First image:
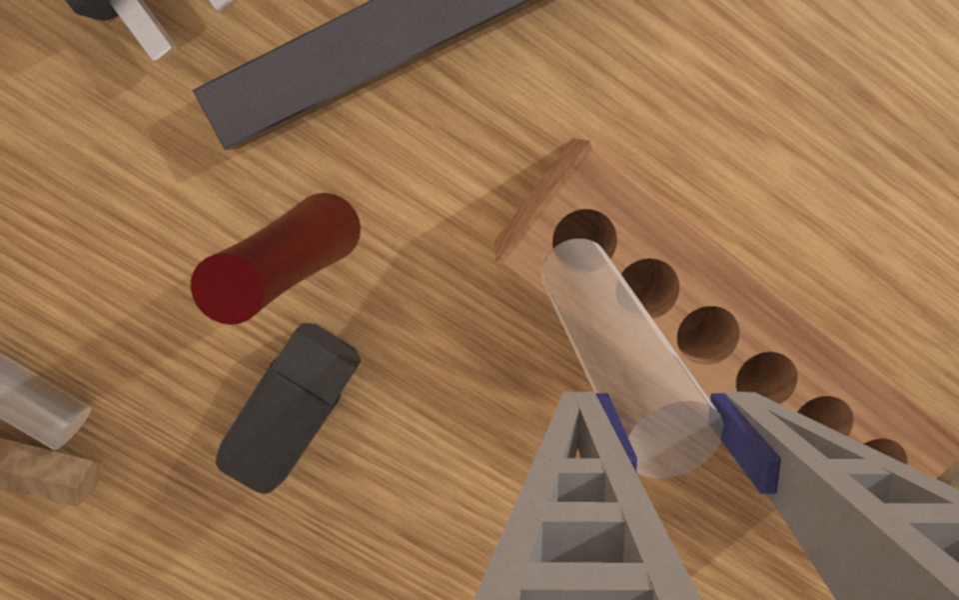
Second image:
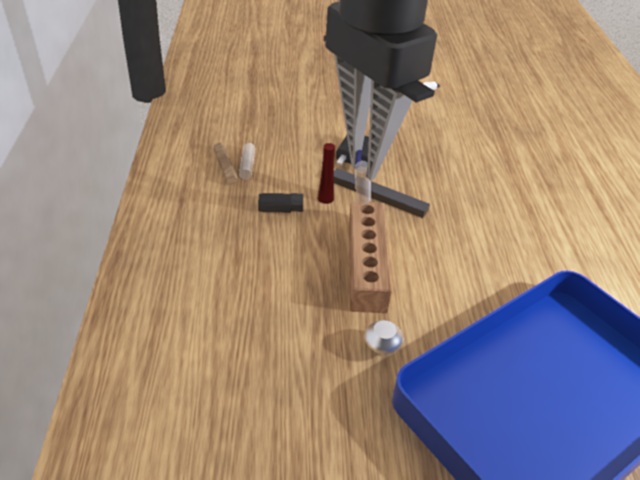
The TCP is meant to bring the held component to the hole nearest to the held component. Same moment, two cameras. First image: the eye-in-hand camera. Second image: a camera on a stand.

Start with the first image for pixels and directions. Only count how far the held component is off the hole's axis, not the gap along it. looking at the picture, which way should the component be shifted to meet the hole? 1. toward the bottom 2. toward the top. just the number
2

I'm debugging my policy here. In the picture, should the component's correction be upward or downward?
Upward

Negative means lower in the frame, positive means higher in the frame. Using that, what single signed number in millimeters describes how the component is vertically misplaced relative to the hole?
-3.9 mm

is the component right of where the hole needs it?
no

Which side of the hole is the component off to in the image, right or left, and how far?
Left, 4.3 mm

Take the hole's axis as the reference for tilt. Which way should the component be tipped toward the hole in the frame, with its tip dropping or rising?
dropping

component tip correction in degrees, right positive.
9

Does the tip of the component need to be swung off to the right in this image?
Yes.
